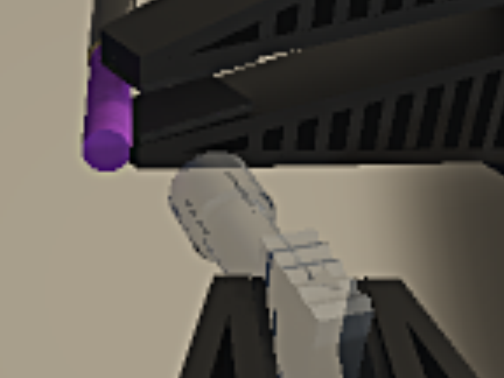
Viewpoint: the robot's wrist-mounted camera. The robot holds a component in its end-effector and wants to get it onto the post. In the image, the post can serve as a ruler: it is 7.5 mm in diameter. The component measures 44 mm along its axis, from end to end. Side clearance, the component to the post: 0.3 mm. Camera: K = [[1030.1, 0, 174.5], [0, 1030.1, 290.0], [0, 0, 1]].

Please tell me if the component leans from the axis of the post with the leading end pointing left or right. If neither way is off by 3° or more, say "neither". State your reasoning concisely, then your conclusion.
Leading end at [208, 188]
30 mm back along its center line: [289, 307]
If it were straight, that would be at [220, 312]
The difference has a component of 69.9 px right
At about 7.65 px/mm, that's 69.9 / 7.65 = 9.1 mm
Its rear end leans asin(9.1 / 30) = 18° that way, so its leading end points left
So: Left

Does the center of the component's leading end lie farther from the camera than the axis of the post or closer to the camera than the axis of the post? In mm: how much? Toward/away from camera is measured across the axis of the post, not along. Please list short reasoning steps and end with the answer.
Leading end at [208, 188], post at [105, 151]
Gap along the axis ≈ 4.4 mm
Pushed straight on, it lands at [207, 174]
Its miss has a component of 24.6 px farther from the camera
Scale that way ≈ 5.6 px/mm
Offset = 24.6 / 5.6 = 4.4 mm
So: 4.4 mm farther

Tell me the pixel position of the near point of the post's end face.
[104, 129]

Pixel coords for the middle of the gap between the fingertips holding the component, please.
[301, 313]

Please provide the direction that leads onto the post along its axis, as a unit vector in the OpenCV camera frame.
[-0.02, -0.61, 0.79]

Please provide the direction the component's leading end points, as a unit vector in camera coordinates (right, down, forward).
[-0.33, -0.59, 0.74]

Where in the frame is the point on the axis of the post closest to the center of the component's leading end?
[105, 165]
